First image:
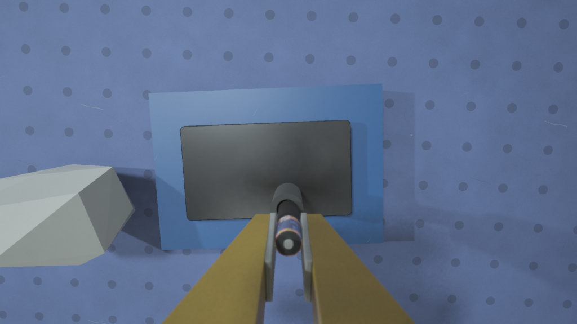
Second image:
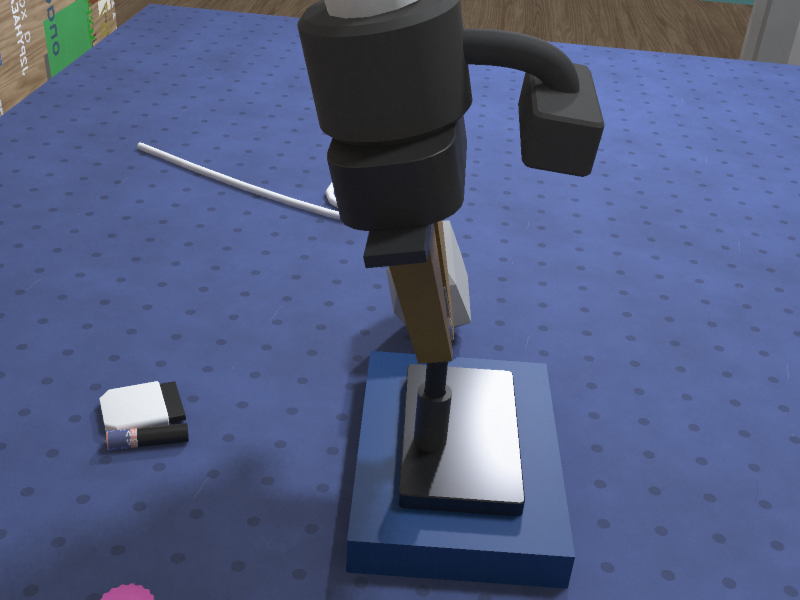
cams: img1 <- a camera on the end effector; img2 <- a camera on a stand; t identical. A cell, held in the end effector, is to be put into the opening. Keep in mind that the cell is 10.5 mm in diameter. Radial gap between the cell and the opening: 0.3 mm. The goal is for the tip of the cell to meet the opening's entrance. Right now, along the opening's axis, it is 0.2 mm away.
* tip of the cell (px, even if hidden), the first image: [288, 209]
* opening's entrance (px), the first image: [286, 209]
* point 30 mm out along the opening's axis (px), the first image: [285, 228]
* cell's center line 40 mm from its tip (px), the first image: [288, 239]
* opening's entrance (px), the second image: [434, 391]
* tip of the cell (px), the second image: [434, 392]
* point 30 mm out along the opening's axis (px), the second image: [439, 343]
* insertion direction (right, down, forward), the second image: [-0.06, 0.84, 0.54]
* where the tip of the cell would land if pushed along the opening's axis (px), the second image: [434, 392]
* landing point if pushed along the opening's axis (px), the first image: [288, 209]
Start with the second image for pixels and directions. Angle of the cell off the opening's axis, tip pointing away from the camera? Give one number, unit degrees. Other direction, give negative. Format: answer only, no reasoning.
+0.8
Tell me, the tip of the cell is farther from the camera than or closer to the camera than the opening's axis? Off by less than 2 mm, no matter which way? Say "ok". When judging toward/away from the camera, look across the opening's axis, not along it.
ok
